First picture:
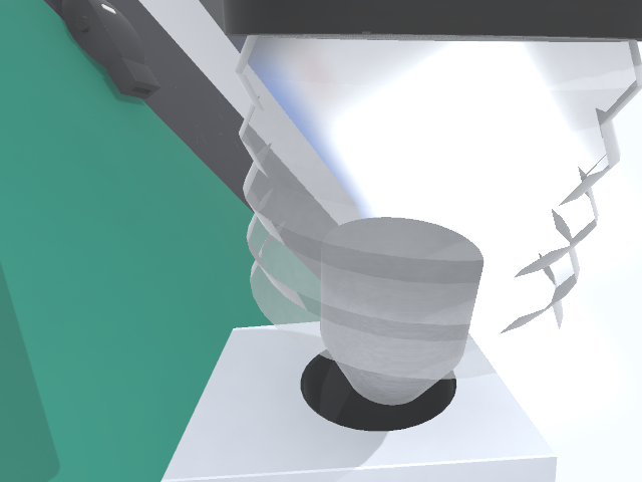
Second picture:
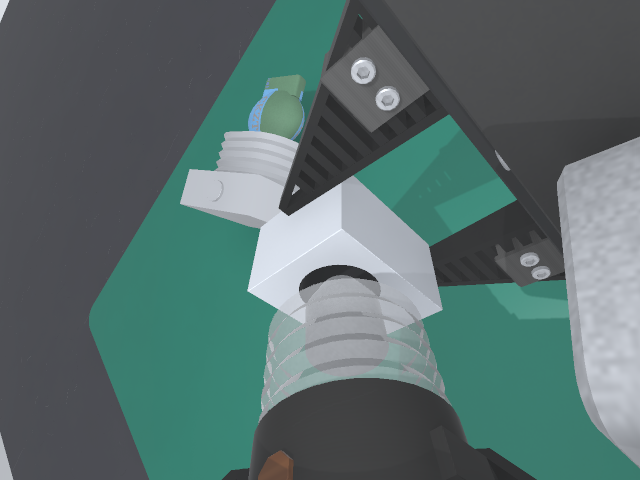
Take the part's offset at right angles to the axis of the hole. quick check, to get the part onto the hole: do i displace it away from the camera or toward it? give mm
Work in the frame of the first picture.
away from the camera, 1.5 mm
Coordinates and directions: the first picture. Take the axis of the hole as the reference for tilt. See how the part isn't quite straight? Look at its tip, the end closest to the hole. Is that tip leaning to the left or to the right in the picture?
Left
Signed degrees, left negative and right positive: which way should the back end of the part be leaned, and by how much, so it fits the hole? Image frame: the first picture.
-7°
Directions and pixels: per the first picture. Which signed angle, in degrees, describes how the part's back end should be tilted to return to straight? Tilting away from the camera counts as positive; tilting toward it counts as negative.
+10°
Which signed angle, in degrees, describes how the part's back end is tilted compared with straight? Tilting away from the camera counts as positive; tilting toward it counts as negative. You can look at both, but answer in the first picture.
-10°
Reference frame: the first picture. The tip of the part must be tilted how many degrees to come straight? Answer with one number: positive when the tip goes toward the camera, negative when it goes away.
+10°
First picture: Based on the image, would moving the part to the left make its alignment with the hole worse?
No
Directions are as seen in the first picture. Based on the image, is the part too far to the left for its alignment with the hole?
No
